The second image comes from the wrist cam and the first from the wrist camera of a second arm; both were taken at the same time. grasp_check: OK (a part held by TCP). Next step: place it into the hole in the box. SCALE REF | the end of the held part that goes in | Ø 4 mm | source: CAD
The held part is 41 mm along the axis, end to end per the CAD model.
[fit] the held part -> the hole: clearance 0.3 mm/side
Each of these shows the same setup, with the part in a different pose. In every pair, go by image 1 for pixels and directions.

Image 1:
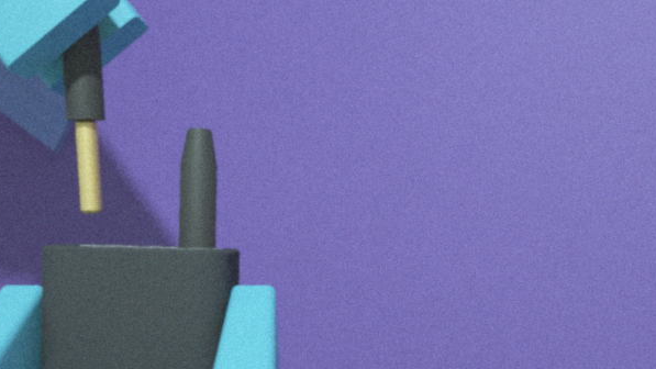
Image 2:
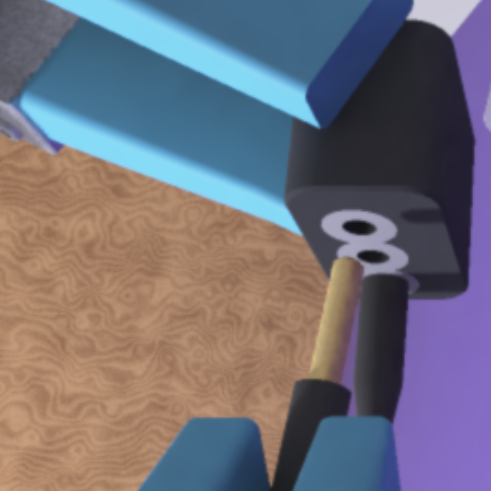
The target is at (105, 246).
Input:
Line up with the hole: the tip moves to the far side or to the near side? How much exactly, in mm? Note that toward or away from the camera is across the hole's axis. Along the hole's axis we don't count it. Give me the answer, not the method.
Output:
near side, 0.9 mm
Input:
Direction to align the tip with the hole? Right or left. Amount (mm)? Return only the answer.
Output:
right, 2.7 mm
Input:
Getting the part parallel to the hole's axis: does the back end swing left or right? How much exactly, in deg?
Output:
right, 4.2 degrees
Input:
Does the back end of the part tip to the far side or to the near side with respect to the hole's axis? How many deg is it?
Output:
near side, 4.6 degrees
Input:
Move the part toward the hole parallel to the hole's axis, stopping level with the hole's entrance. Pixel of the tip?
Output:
(91, 245)
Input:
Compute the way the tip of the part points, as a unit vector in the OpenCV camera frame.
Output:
[0.02, 0.99, 0.14]

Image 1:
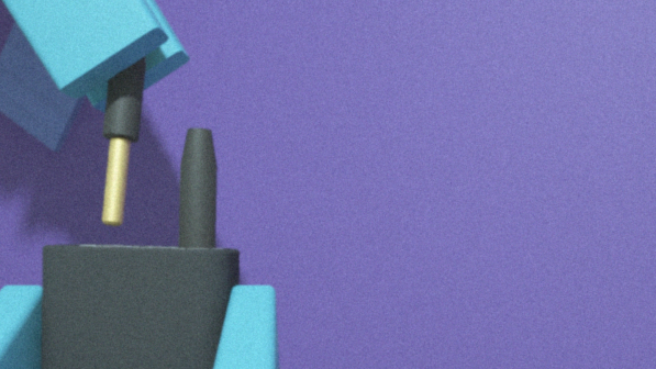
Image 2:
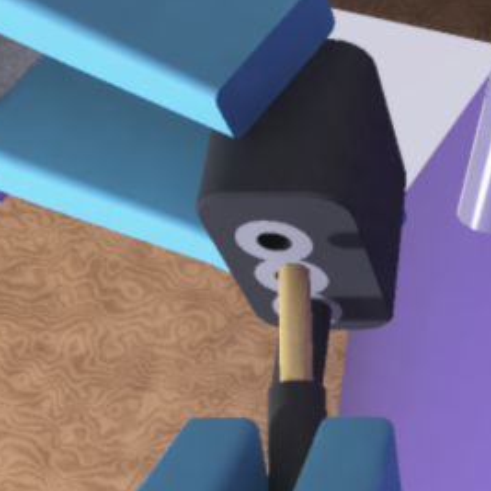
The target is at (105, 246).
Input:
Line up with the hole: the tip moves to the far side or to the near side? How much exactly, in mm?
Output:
near side, 3.0 mm
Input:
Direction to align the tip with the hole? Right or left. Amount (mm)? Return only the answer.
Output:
left, 1.1 mm
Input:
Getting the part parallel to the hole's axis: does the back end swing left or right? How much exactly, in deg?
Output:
left, 4.5 degrees
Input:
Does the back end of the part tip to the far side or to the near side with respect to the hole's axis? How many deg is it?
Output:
far side, 6.6 degrees
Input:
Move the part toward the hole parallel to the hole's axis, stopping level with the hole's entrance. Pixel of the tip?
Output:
(111, 245)
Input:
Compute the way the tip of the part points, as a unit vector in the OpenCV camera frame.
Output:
[-0.07, 0.99, -0.10]

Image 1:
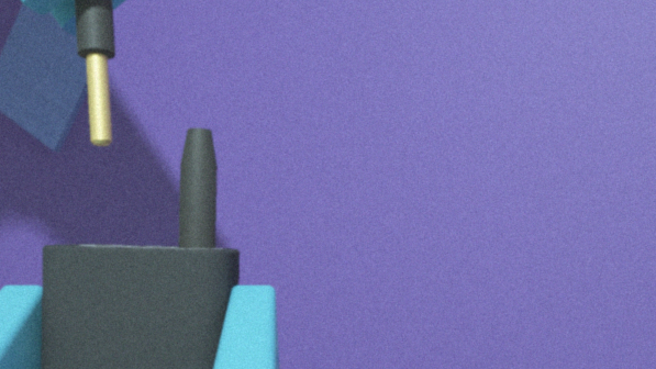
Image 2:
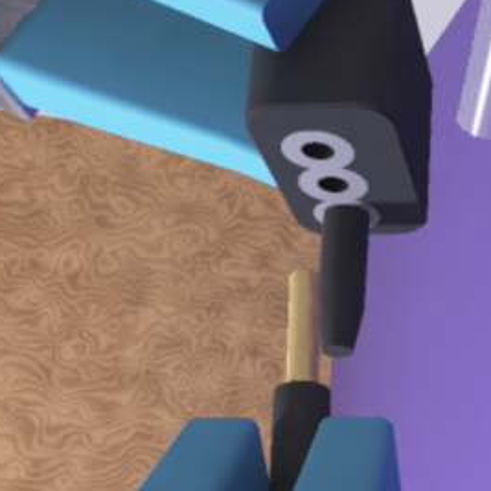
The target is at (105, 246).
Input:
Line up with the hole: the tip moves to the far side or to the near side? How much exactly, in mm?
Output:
near side, 0.5 mm
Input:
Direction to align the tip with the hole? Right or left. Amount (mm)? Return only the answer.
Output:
right, 1.0 mm
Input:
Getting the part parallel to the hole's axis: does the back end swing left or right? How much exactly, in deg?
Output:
right, 3.8 degrees
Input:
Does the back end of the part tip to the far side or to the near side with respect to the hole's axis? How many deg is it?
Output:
far side, 6.3 degrees
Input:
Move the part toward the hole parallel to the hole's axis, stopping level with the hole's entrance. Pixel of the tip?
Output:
(100, 245)
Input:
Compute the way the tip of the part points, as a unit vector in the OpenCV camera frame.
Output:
[0.07, 1.00, -0.04]

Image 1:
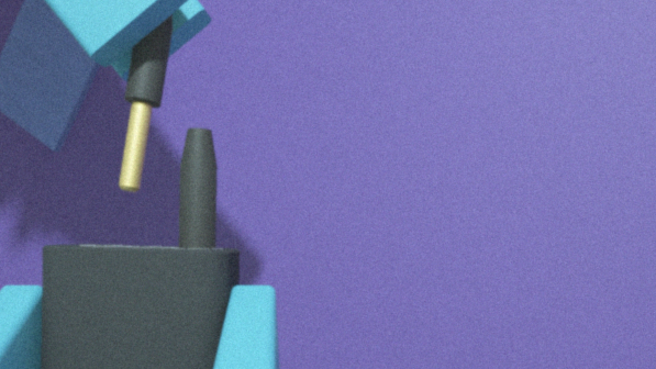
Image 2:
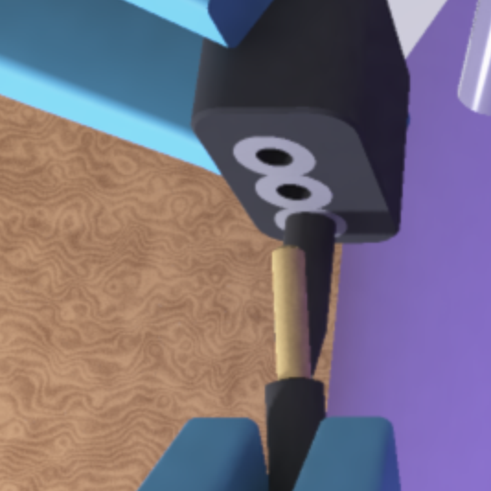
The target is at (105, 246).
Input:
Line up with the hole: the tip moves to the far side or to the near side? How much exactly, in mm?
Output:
near side, 0.3 mm
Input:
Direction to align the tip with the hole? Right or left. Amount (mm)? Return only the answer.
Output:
left, 4.2 mm
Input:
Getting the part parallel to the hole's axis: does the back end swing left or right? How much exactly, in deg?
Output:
left, 7.8 degrees
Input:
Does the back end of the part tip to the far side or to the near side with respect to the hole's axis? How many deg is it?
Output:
far side, 4.1 degrees
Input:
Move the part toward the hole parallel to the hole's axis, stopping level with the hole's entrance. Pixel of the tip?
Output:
(127, 246)
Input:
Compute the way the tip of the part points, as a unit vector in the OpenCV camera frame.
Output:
[-0.13, 0.99, -0.07]
